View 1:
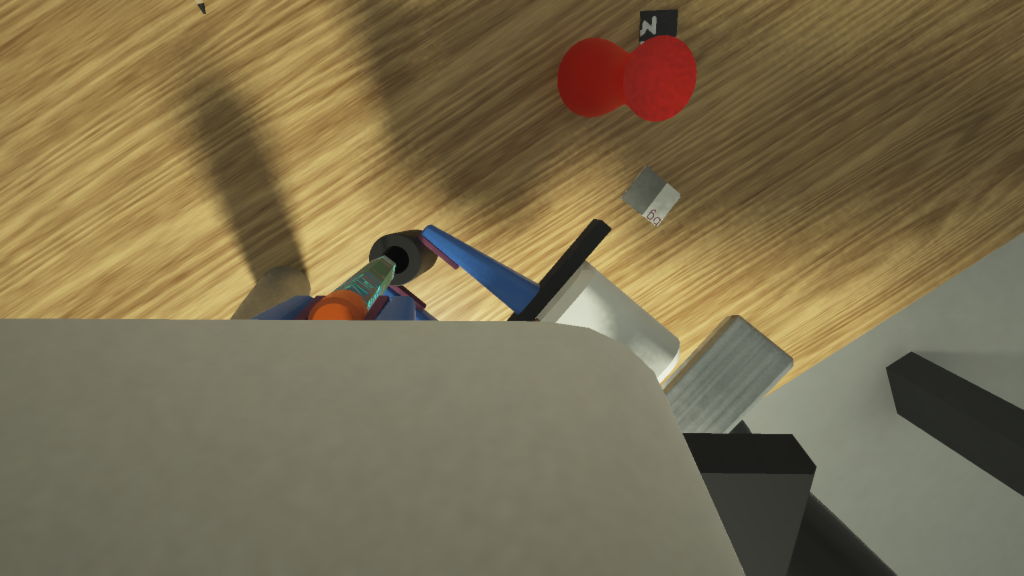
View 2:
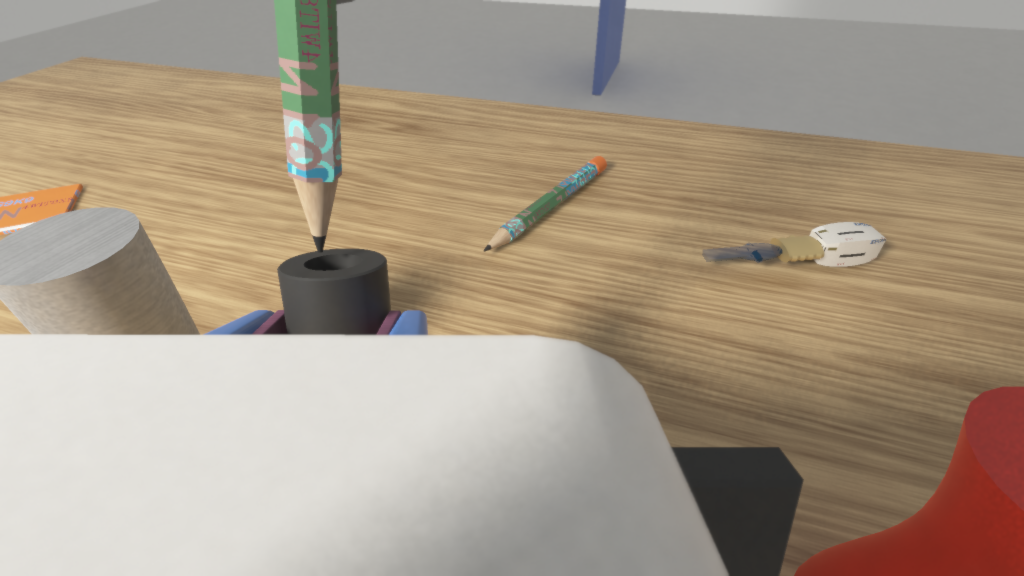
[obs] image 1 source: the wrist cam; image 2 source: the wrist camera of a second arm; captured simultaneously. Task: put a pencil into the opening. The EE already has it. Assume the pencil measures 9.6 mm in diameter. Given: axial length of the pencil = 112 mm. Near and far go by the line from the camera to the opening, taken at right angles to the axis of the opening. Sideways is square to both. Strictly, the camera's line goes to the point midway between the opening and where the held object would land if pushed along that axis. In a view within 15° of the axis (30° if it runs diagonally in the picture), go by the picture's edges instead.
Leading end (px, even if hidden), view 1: [386, 264]
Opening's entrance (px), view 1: [394, 260]
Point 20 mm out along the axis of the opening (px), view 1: [381, 265]
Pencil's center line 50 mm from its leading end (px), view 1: [372, 280]
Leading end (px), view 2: [320, 251]
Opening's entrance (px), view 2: [333, 261]
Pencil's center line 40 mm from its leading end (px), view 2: [307, 33]
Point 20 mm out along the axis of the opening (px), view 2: [320, 160]
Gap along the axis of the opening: 1.8 mm
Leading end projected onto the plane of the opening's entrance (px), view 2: [321, 260]
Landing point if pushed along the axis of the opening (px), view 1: [388, 263]
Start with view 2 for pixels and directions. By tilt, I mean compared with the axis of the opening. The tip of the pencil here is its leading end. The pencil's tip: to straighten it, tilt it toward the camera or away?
Toward, by 9.3°.
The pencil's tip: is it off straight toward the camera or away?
Away, by 9.3°.
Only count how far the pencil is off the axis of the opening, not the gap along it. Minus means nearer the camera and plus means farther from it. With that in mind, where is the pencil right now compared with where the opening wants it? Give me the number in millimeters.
+2.2 mm
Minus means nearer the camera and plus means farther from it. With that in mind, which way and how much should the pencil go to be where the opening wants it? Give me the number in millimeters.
-2.2 mm
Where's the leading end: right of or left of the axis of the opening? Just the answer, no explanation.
Left
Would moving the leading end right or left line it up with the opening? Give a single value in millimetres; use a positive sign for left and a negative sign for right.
-2.3
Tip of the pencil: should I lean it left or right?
Right.
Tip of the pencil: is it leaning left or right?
Left.
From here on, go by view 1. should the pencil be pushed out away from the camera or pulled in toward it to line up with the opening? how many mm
pulled in toward the camera, 3.1 mm
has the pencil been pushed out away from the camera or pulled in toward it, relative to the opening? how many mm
pushed out away from the camera, 3.1 mm
